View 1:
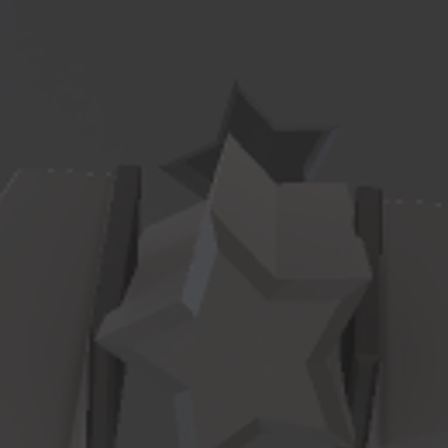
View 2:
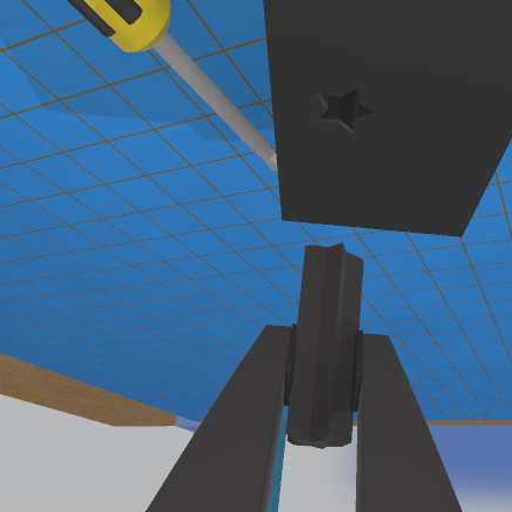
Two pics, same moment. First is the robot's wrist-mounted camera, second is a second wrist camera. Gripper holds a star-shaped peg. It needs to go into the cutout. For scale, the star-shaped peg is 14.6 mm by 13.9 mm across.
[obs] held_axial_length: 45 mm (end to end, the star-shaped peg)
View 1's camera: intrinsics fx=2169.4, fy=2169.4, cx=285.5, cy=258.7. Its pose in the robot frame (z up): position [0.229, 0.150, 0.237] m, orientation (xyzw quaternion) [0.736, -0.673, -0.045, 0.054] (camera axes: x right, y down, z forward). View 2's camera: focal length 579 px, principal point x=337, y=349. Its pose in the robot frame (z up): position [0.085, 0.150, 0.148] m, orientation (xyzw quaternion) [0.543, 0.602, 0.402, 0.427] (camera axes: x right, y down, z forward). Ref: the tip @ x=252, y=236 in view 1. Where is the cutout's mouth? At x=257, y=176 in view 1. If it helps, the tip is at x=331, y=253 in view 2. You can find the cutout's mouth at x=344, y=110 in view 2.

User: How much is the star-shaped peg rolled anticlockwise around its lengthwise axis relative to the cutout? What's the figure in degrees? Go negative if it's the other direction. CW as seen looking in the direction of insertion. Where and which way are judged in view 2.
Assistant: 0
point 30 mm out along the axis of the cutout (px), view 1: x=254, y=216
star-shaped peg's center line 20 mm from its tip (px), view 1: x=249, y=279
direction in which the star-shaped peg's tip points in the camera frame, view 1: [0.00, -0.15, 0.99]
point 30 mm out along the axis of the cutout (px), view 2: x=335, y=211
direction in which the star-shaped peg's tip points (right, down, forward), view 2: [0.07, -0.94, 0.32]
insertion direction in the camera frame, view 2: [0.08, -0.95, 0.31]
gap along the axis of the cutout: 41 mm
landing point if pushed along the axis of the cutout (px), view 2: x=344, y=110
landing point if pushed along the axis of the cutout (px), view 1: x=256, y=176
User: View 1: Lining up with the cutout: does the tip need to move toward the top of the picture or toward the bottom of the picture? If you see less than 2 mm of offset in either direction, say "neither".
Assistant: neither
